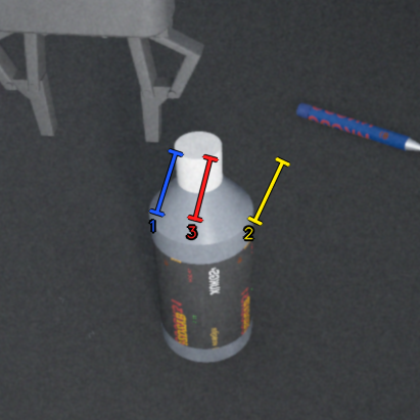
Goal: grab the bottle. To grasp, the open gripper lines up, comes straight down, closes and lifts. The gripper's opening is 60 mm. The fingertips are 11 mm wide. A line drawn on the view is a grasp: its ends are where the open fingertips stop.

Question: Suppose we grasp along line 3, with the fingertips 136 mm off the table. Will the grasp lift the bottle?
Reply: Yes
